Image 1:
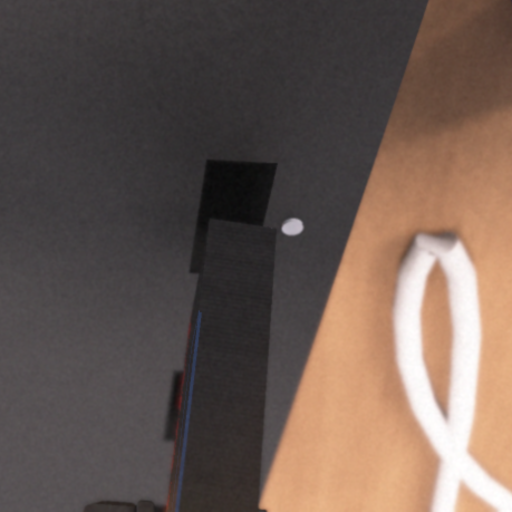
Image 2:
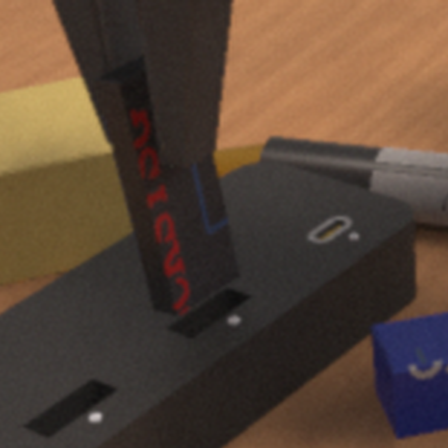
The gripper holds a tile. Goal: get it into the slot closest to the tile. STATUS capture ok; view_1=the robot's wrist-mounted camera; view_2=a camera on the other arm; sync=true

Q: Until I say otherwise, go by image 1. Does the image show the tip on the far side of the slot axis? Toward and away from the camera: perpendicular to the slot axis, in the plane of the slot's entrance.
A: Yes
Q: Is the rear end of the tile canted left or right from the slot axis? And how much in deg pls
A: Left, 6 degrees
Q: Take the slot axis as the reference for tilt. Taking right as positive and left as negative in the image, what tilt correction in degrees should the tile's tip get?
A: -6°
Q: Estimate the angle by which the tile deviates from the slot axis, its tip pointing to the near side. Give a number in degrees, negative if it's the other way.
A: -1
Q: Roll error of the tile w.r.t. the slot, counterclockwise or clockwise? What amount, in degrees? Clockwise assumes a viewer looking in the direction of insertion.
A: Clockwise, 1 degree
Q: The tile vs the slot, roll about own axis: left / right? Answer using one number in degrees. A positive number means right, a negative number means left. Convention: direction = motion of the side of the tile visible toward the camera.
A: 1
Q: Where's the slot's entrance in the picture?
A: (230, 221)
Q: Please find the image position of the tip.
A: (230, 278)
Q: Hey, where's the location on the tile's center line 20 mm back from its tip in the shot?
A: (212, 458)
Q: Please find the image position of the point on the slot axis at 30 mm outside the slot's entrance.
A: (241, 501)
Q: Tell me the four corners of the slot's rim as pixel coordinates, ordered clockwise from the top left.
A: (206, 159), (277, 163), (251, 276), (188, 273)
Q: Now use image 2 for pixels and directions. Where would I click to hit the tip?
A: (197, 293)
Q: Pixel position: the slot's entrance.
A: (209, 312)
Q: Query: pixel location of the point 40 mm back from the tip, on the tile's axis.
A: (144, 71)
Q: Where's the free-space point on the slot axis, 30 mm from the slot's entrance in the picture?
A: (185, 158)
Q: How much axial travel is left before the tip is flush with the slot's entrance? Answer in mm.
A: 5.2 mm
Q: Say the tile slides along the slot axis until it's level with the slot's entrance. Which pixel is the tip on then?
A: (201, 318)
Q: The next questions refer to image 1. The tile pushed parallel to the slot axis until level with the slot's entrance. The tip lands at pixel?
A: (228, 237)
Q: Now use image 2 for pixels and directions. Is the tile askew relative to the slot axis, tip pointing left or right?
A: Right
